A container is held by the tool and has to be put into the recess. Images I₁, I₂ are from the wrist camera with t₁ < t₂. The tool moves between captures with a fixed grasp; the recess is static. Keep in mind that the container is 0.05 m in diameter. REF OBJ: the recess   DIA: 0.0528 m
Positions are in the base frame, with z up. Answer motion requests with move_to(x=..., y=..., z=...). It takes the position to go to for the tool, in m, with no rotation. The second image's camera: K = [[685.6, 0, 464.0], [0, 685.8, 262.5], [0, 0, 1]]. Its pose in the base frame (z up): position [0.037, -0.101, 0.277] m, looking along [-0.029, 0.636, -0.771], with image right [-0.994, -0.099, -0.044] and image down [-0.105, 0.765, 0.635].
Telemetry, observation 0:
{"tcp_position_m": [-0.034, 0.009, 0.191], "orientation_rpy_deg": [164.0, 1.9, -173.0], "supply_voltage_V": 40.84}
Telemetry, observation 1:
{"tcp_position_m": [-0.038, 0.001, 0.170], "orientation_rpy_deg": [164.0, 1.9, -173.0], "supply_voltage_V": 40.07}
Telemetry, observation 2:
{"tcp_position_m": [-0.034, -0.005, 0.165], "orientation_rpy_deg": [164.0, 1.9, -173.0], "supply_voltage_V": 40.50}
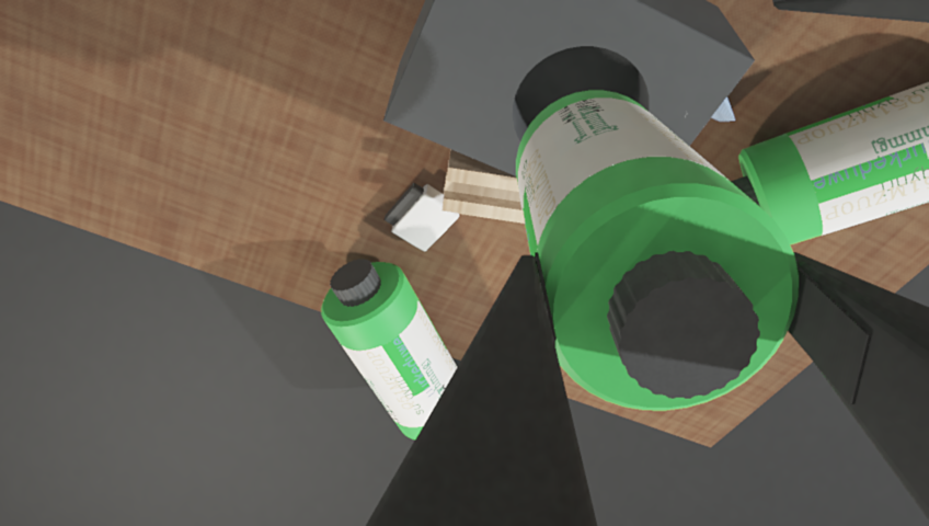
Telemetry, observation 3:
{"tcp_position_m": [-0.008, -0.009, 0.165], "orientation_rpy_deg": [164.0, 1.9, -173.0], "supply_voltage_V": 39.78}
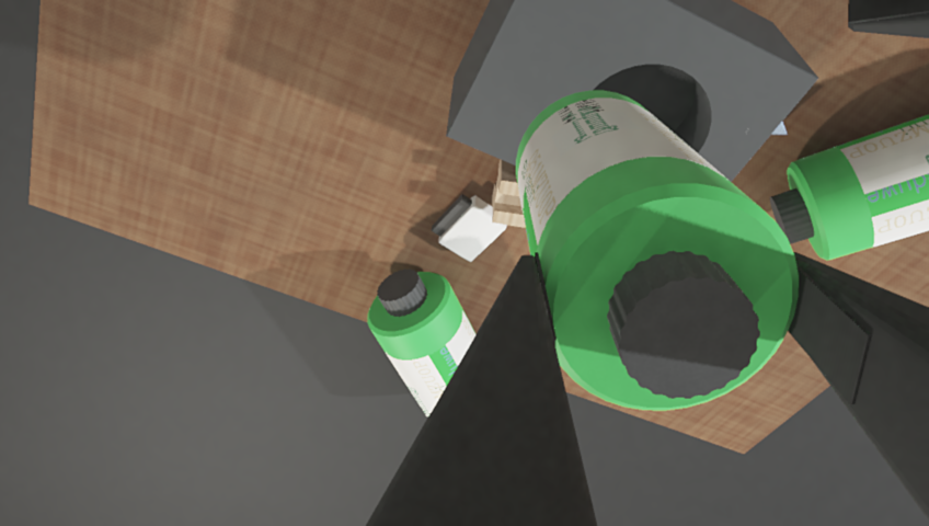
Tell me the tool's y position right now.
-0.009 m
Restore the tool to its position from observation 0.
move_to(x=-0.034, y=0.009, z=0.191)
